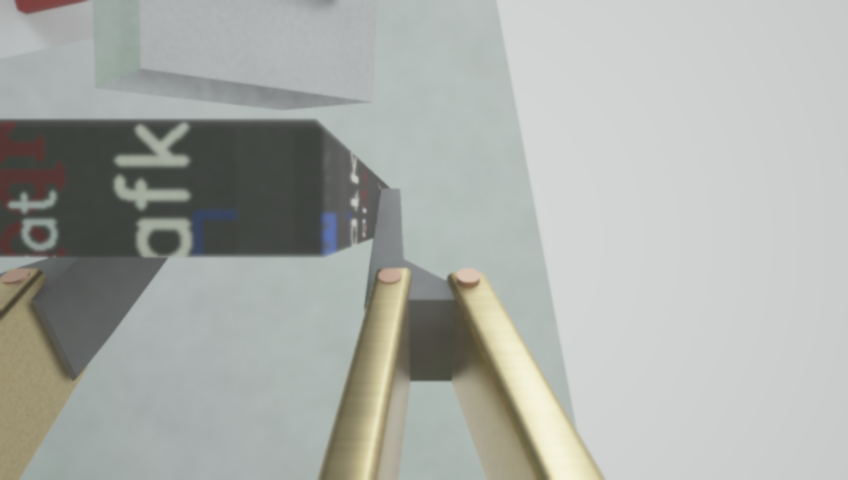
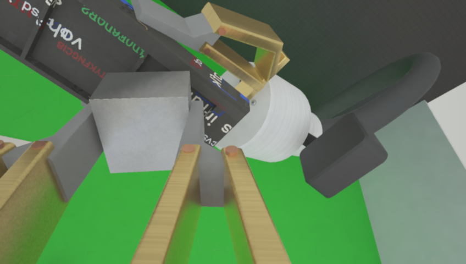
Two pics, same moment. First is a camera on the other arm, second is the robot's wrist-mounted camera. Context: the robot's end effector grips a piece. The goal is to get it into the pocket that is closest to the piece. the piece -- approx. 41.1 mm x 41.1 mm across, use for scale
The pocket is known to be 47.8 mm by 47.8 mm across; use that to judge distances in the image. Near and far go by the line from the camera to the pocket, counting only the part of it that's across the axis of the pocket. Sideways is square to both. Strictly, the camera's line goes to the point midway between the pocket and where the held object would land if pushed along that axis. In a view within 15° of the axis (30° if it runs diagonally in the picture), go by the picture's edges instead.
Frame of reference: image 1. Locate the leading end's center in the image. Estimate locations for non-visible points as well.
(230, 95)

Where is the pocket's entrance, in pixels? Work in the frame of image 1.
(188, 158)

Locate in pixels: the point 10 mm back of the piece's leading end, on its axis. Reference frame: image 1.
(231, 43)

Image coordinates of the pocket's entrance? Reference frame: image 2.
(161, 109)

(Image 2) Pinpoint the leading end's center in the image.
(154, 107)

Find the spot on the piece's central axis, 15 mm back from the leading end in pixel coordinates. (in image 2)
(150, 121)

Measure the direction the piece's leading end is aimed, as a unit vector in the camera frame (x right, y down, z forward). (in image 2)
[-0.10, -0.56, 0.82]

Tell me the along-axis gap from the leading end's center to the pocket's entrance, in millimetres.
13.3

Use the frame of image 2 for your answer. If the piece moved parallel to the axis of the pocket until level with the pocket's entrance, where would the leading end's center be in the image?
(159, 96)

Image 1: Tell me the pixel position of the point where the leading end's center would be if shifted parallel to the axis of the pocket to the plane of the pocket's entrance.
(231, 161)

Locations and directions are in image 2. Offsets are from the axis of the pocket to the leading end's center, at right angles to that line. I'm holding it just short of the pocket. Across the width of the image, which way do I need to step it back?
To the right.

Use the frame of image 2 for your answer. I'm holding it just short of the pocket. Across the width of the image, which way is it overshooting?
To the left.

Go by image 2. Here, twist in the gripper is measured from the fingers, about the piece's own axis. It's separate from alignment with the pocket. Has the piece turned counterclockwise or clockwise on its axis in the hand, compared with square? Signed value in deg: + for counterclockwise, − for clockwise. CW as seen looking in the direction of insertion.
0

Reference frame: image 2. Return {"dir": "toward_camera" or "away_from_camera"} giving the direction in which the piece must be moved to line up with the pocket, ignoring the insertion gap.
{"dir": "away_from_camera"}

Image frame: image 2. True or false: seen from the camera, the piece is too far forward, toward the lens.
True

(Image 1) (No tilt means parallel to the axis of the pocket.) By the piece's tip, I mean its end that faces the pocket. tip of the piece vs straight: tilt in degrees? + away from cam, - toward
+7°

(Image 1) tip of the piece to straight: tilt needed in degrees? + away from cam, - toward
-7°

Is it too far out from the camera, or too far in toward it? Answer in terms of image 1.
Too far out from the camera, 2.4 mm.
